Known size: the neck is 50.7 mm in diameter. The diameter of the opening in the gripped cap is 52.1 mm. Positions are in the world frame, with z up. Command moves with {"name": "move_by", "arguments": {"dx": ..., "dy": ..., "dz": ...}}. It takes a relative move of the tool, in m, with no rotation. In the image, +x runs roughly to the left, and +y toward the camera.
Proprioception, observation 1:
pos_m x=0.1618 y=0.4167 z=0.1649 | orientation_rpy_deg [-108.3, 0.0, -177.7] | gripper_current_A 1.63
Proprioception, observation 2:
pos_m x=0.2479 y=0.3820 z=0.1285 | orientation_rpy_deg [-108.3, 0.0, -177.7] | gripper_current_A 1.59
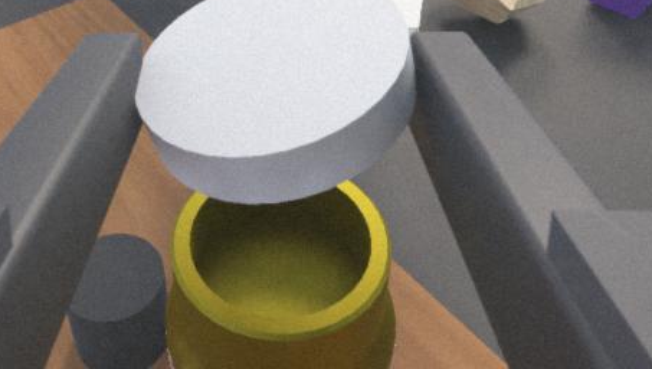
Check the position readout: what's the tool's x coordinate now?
0.2479 m
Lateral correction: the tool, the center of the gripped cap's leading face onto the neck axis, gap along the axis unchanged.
{"name": "move_by", "arguments": {"dx": -0.0001, "dy": 0.0074, "dz": 0.0000}}
